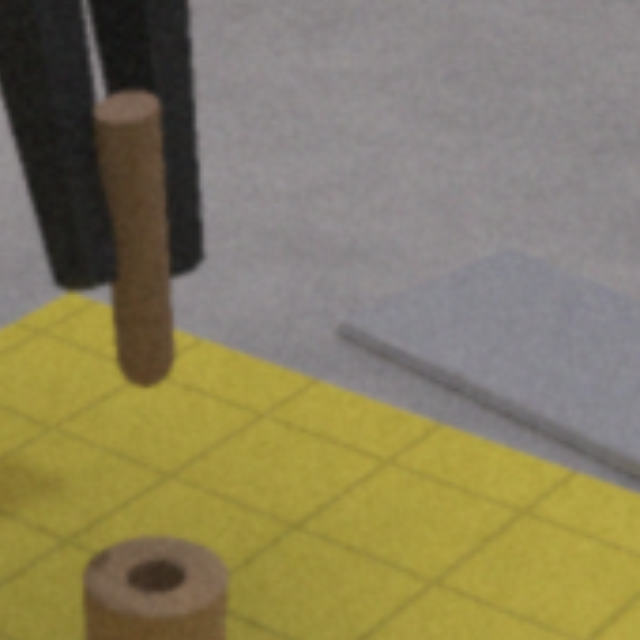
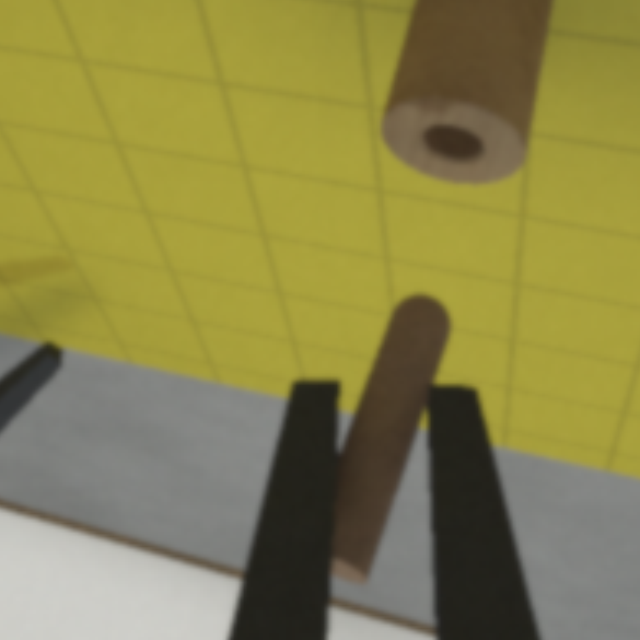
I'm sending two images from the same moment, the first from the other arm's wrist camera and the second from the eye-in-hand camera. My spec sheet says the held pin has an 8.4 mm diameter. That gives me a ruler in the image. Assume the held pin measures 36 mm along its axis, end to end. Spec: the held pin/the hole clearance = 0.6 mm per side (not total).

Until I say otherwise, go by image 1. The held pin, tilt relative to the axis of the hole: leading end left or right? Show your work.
Leading end at (148, 382)
30 mm back along its center line: (130, 157)
If it were straight, that would be at (149, 148)
The difference has a component of 19.4 px left
At about 7.65 px/mm, that's 19.4 / 7.65 = 2.5 mm
Its tail end leans asin(2.5 / 30) = 5° that way, so its leading end points right
So: Right

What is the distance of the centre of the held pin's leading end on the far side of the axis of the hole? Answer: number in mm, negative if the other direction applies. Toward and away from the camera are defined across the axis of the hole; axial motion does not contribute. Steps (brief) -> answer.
Image 1: leading end at (148, 382), hole at (155, 573)
Image 2: leading end at (429, 299), hole at (451, 144)
Let g be the gap along the axis, d the offset away from image 1's camera, and s the offset to the right in image 1
s ≈ -1.5 mm
In image 1 it looks 25.9 mm out along the axis: 0.86 g + 0.51 d = 25.9
In image 2 it looks 21.1 mm out along the axis: 0.84 g - 0.39 d + 0.37 s = 21.1
Solving: g = 27.7 mm, d = 4.1 mm
So: 4.1

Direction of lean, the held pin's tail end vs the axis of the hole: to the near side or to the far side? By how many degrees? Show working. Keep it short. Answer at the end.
Leading end at (148, 382)
30 mm back along its center line: (130, 157)
If it were straight, that would be at (149, 148)
The difference has a component of 7.1 px to the near side
At about 2.97 px/mm, that's 7.1 / 2.97 = 2.4 mm
Its tail end leans asin(2.4 / 30) = 5° that way, so its leading end points to the far side
So: Near side, 5°

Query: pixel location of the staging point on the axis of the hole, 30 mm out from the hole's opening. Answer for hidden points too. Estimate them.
(158, 379)

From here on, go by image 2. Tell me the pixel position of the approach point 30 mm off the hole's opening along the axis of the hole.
(410, 323)

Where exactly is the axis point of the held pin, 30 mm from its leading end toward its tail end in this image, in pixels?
(351, 517)

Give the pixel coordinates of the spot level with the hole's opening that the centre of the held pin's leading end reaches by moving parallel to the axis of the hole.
(466, 133)

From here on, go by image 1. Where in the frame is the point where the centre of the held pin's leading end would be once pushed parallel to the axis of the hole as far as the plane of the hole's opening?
(146, 559)

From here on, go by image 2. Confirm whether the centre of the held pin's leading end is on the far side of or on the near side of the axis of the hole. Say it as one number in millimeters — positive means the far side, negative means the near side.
-4.0

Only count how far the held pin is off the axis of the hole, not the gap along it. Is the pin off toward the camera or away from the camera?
toward the camera
